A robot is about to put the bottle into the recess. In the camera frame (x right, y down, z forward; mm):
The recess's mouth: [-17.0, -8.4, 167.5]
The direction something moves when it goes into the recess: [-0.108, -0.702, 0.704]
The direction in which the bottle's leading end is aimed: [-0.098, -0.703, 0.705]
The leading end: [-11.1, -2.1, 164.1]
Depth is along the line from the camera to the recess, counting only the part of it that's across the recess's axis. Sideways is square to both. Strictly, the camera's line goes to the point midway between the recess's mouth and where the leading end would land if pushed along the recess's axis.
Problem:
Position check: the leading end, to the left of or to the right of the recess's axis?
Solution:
Right
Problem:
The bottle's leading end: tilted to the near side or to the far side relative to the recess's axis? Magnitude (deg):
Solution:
0°
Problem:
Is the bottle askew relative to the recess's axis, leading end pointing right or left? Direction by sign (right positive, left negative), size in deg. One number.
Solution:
1
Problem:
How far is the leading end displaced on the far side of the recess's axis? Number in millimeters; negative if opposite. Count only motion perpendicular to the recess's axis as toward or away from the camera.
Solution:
2
